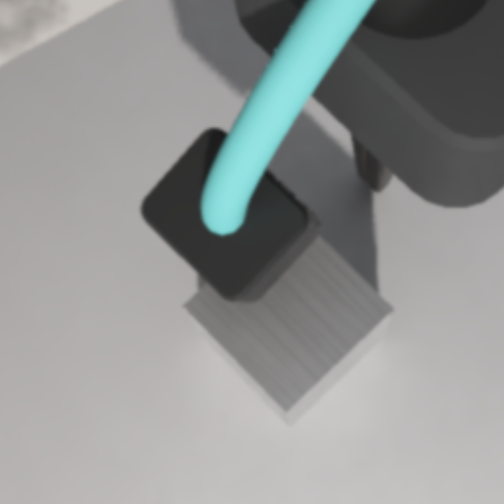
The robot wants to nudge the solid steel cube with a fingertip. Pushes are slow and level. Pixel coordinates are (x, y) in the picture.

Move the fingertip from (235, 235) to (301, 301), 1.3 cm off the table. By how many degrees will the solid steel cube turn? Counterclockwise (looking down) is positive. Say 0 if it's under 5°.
-17
